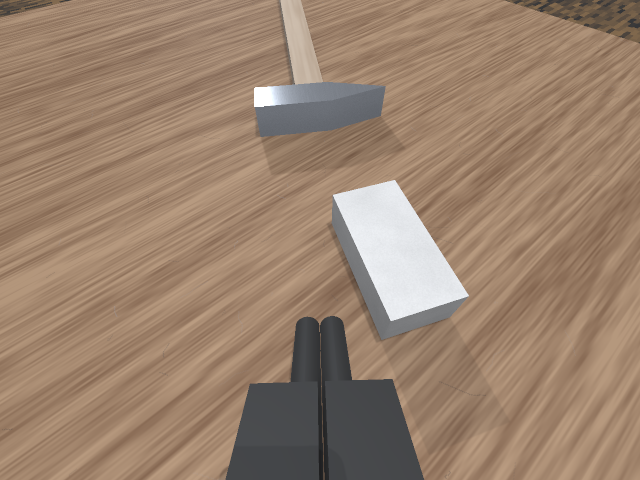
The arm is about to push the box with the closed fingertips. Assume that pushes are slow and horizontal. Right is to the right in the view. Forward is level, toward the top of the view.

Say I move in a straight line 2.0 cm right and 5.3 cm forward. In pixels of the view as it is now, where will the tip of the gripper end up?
[357, 237]

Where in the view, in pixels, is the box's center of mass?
[388, 253]

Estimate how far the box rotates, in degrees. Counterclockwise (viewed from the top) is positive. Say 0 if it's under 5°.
-15
